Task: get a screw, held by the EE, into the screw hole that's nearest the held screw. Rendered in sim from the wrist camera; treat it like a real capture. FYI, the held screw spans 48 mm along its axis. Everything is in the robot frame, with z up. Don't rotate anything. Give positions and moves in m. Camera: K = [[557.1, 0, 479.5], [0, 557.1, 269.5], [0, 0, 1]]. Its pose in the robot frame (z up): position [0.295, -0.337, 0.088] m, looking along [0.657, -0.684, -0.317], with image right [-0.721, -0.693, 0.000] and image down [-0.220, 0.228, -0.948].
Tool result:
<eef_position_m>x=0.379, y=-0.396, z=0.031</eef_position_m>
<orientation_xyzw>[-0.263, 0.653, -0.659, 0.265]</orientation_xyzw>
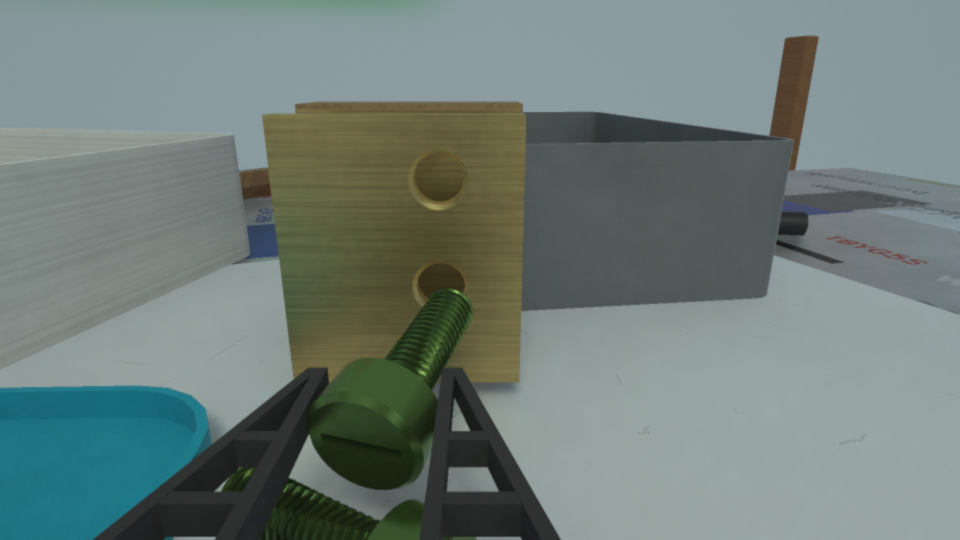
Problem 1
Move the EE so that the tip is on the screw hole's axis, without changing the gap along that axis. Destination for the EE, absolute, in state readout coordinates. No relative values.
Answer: x=0.382, y=-0.394, z=0.031
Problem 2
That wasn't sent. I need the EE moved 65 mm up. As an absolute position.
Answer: x=0.379, y=-0.396, z=0.096
